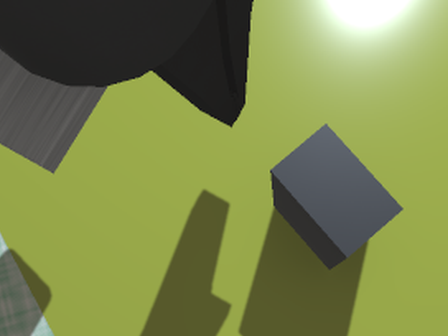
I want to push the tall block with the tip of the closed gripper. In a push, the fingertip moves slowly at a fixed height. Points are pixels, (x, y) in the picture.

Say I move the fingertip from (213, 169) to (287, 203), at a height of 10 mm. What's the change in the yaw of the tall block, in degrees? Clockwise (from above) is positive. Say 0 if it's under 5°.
0
